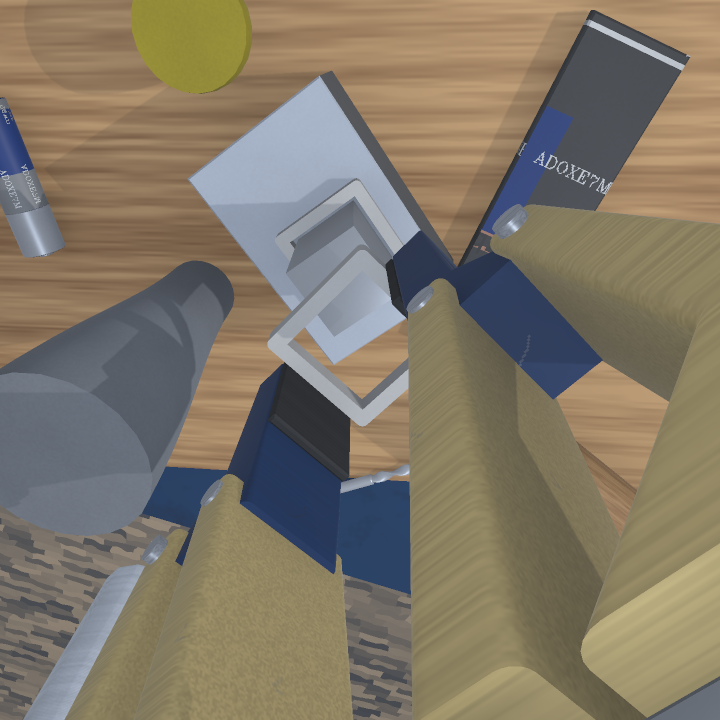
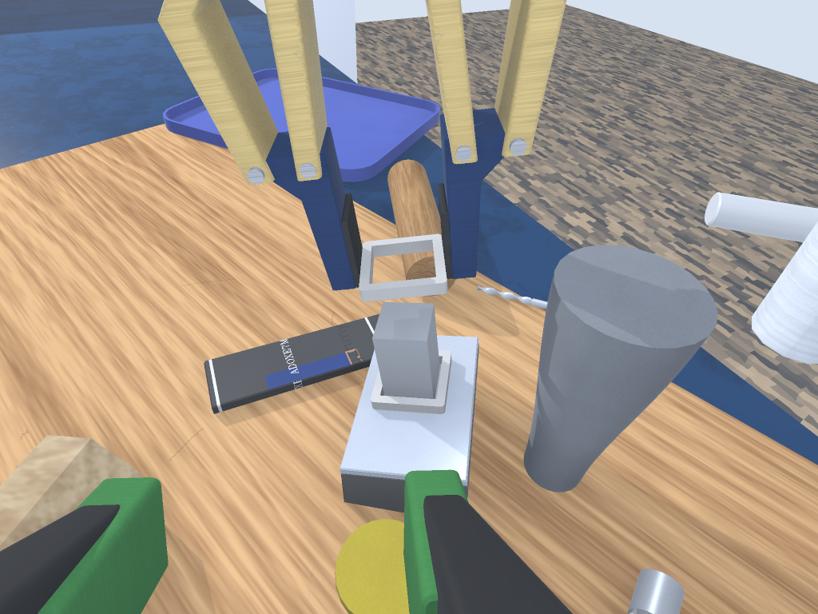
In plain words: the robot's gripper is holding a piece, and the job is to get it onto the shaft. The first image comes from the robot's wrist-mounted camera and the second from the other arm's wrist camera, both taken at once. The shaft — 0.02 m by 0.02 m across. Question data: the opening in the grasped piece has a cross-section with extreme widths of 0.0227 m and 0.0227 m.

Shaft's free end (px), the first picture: (343, 283)
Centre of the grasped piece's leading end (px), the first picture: (361, 334)
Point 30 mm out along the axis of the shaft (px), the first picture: (341, 328)
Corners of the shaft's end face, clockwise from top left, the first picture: (285, 273), (353, 225), (400, 293), (334, 336)
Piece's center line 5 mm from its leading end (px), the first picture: (362, 343)
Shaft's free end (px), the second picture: (404, 320)
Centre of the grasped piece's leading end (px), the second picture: (403, 272)
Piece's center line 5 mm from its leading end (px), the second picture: (402, 260)
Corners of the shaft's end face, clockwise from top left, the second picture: (383, 302), (433, 303), (427, 340), (372, 338)
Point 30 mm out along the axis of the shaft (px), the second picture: (394, 254)
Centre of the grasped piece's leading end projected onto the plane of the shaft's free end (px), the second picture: (408, 306)
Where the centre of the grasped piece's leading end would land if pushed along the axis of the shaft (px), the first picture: (360, 310)

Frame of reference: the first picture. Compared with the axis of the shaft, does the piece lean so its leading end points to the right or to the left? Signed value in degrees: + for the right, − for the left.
-1

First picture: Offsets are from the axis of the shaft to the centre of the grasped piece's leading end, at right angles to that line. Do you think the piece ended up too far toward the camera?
No

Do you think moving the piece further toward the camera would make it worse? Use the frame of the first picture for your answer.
No

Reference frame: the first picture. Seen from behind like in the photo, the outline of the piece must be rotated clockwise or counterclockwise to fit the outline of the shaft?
clockwise

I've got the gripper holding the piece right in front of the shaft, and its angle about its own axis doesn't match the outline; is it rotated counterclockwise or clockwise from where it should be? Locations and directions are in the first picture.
It's rotated 10° counterclockwise from where it should be.
